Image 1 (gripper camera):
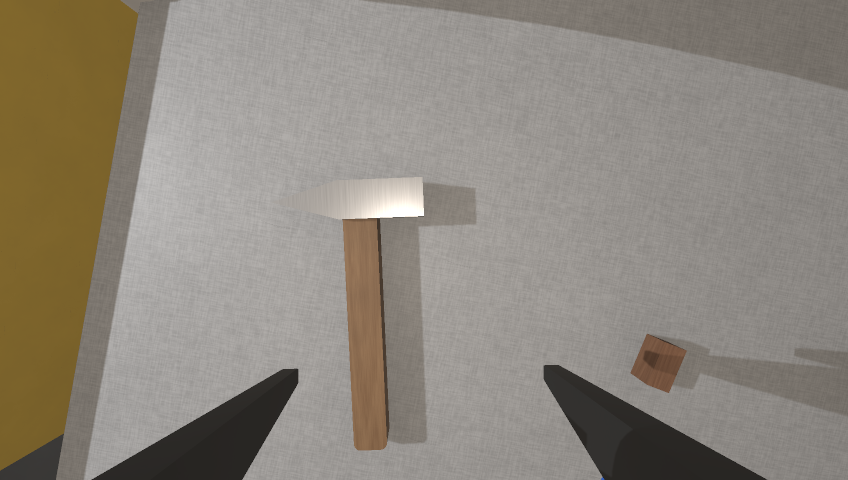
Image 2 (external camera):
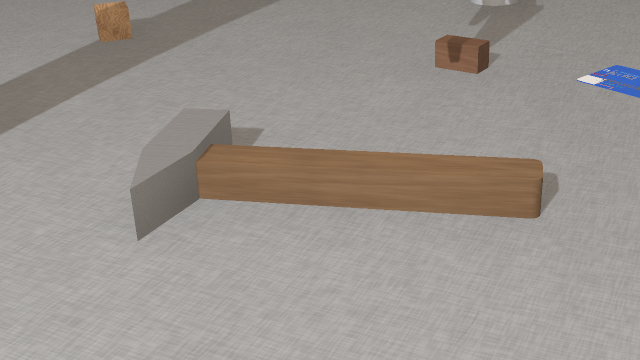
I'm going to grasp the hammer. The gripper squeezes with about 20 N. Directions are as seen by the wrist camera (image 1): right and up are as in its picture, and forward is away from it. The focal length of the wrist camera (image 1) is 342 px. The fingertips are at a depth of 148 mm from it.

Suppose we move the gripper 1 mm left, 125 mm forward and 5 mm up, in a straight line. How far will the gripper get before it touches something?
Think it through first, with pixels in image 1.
Path of the gripper's tip: (421, 373) to (420, 305)
Height above the table: 159 mm to 33 mm
Nothing is in the way.
Answer: All the way
